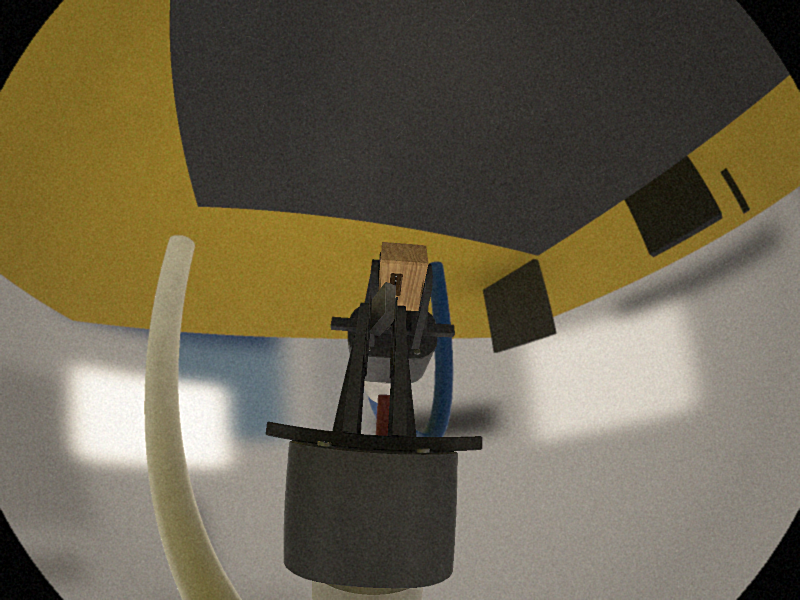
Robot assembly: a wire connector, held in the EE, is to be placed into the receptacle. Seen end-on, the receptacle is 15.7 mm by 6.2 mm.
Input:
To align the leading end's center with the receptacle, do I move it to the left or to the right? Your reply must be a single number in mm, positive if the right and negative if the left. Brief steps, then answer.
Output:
Leading end at [383, 292], receptacle at [395, 284]
Gap along the axis ≈ 6.1 mm
Pushed straight in, it lands at [383, 284]
Its miss has a component of 11.7 px to the left
Scale that way ≈ 1.96 px/mm
Offset = 11.7 / 1.96 = 6.0 mm
Final answer: 6.0

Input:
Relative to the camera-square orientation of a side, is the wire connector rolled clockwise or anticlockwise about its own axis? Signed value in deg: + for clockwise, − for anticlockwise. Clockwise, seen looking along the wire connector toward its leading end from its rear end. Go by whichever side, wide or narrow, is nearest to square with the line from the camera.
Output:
27

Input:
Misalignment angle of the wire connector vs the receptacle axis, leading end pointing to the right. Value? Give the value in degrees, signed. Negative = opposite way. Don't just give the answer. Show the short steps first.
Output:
Leading end at [383, 292]
20 mm back along its center line: [381, 324]
If it were straight, that would be at [381, 324]
The difference has a component of 0.6 px to the right
At about 2.23 px/mm, that's 0.6 / 2.23 = 0.3 mm
Its rear end leans asin(0.3 / 20) = 1° that way, so its leading end points to the left
Final answer: -1

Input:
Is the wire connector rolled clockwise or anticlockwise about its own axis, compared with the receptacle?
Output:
Clockwise

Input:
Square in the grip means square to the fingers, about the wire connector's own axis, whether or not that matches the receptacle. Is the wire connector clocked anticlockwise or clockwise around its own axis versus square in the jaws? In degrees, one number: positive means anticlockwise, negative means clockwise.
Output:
-25

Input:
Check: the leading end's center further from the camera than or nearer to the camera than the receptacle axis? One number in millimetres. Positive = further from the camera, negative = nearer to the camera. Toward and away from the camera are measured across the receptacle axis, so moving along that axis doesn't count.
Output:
-0.1

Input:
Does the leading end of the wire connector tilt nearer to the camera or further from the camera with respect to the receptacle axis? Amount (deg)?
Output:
Nearer, 1 degree

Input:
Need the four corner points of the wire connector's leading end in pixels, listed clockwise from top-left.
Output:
[385, 281], [395, 285], [381, 303], [371, 299]

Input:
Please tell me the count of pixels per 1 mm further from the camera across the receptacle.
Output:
1.4

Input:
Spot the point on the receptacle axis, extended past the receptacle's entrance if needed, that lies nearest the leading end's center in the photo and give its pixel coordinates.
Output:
[395, 293]

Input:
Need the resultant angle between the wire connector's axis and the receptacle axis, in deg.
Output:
1 degree
